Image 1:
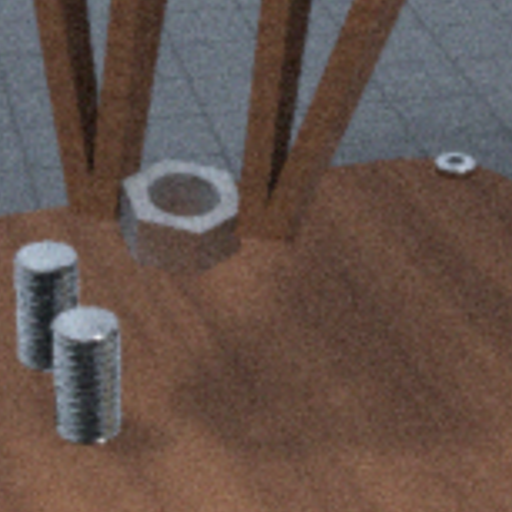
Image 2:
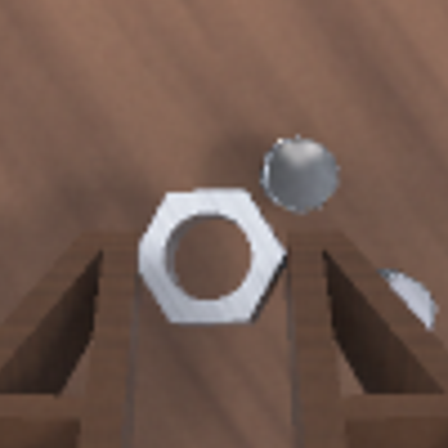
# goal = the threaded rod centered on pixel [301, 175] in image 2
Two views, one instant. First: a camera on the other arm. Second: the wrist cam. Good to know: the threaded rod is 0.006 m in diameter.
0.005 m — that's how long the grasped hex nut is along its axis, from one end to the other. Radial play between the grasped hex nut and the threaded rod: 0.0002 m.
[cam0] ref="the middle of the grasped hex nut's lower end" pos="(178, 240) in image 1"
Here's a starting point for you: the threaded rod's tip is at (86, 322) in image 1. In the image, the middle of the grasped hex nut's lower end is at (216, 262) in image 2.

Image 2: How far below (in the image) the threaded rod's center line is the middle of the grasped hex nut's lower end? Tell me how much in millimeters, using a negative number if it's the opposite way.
6.5
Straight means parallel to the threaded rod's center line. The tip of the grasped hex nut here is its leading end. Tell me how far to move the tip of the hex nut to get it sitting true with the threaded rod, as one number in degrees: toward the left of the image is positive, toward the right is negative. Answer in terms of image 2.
8°
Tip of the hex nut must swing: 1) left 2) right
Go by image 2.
1
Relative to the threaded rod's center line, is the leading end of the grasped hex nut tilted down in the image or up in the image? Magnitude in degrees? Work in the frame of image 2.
down, 8°
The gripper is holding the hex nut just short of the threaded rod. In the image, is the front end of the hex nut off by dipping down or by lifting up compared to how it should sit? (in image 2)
down
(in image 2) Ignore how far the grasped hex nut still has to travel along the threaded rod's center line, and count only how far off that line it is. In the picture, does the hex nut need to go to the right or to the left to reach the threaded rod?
It needs to go to the right.
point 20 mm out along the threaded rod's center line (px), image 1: (80, 115)
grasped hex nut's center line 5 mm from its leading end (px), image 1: (183, 195)
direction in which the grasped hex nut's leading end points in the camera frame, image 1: [-0.09, 0.78, 0.62]
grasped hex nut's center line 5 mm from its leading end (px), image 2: (207, 256)
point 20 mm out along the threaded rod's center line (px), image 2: (315, 177)
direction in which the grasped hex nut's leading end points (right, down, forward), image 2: [0.13, 0.34, 0.93]
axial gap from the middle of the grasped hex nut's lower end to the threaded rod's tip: 5.8 mm
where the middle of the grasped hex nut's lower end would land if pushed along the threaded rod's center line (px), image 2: (216, 258)
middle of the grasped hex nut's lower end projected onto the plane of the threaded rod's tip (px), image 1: (178, 297)
